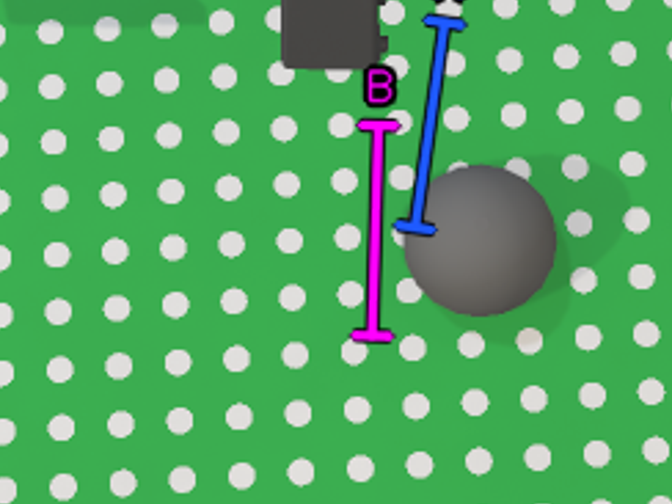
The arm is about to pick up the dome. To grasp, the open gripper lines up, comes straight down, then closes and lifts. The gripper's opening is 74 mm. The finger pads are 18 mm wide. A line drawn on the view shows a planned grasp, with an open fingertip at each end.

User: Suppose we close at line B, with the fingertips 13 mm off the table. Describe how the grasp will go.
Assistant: The fingers miss it, and close on air.
